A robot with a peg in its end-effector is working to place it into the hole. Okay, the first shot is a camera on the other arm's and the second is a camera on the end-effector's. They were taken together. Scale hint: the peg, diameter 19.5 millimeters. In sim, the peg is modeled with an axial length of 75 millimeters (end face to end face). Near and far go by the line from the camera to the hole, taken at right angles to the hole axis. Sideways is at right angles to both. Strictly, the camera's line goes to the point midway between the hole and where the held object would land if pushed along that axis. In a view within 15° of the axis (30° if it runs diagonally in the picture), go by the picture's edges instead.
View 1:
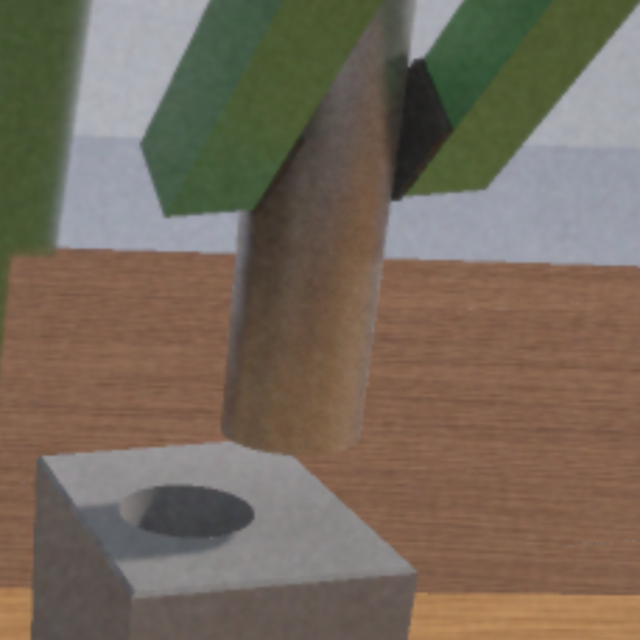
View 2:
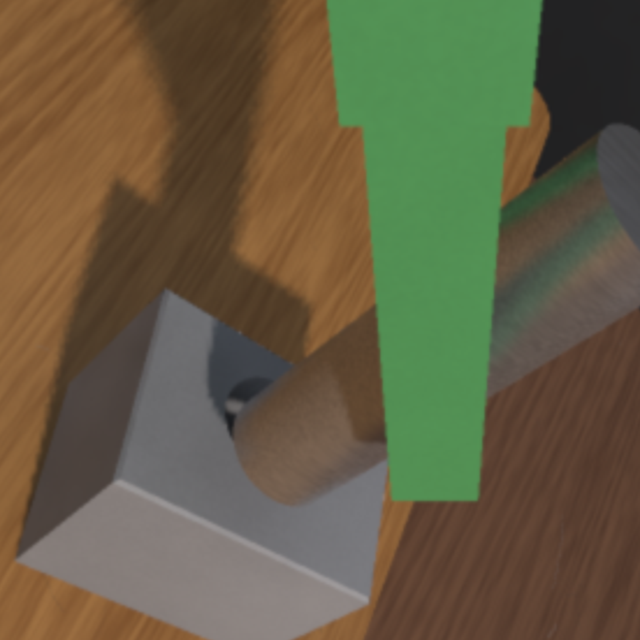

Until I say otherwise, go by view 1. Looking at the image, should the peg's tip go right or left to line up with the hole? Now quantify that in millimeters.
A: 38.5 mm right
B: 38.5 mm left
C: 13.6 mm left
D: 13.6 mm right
C
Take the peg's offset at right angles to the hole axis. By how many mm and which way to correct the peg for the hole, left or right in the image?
13.6 mm left
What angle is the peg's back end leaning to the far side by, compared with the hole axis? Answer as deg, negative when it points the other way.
0.0
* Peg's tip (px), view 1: (289, 431)
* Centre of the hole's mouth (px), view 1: (186, 510)
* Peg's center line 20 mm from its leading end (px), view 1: (304, 292)
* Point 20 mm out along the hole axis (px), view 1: (196, 380)
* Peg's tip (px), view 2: (284, 450)
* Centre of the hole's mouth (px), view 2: (273, 428)
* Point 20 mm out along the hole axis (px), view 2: (340, 380)
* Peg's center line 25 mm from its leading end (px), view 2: (380, 385)
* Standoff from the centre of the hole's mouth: 12.8 mm
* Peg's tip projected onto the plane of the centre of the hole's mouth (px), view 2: (242, 479)
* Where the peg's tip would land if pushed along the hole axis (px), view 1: (280, 513)
